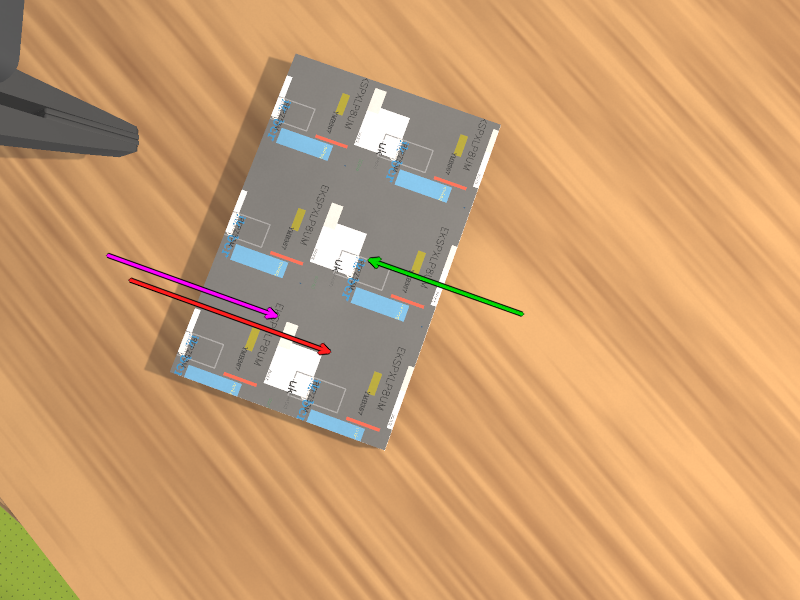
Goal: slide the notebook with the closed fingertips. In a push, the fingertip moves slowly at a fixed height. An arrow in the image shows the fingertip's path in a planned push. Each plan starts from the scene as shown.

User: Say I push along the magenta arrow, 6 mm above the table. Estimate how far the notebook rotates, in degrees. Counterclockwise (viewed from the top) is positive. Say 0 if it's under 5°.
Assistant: 18

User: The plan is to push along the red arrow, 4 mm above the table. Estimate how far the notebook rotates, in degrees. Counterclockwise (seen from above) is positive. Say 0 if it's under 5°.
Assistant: 31
